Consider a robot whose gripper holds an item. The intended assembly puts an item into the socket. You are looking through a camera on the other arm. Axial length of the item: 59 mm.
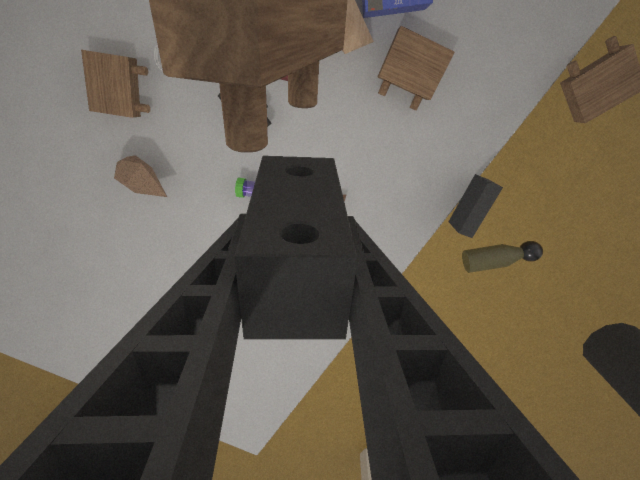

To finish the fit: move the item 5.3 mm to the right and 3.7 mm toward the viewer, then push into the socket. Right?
No. Swing the item's rear end 2° away from the viewer, pivoting on its leading end. Twist it 18° anticlockwise, as seen from its rear end. Then make that move, and guide it straight in.
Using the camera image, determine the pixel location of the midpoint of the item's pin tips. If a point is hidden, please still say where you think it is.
[279, 121]
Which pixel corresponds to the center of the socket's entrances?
[300, 195]
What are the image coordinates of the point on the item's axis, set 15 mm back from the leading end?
[278, 52]
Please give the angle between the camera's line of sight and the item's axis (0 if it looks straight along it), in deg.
73
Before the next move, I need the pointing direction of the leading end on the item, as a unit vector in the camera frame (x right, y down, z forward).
[-0.06, 0.81, 0.59]
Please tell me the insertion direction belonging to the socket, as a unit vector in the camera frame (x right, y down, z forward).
[-0.05, 0.83, 0.55]
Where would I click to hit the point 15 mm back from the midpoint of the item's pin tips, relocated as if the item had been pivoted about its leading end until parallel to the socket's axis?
[278, 52]
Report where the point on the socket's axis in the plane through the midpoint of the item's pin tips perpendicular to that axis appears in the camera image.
[301, 126]
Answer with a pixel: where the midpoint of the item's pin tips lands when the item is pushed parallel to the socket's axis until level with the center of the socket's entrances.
[280, 189]
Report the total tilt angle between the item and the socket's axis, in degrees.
2
